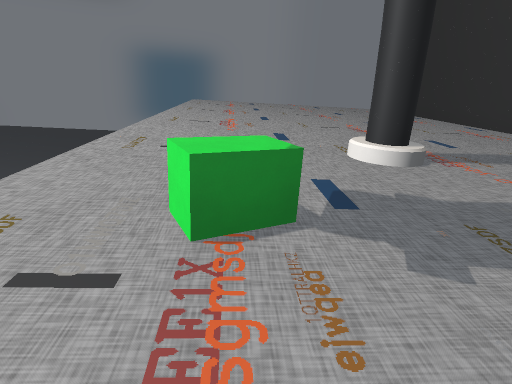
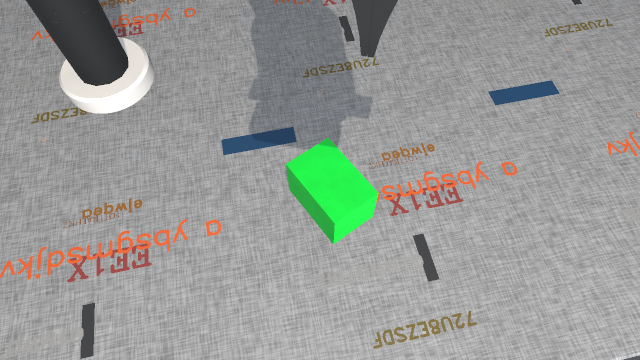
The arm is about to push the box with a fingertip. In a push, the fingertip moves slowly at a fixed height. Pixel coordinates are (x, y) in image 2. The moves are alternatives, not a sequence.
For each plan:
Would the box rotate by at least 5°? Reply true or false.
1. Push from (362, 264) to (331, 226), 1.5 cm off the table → true
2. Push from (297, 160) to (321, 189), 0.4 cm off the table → false
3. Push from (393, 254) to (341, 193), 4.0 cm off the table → false
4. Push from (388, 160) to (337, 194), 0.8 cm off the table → false
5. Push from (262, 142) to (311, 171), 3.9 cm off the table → false
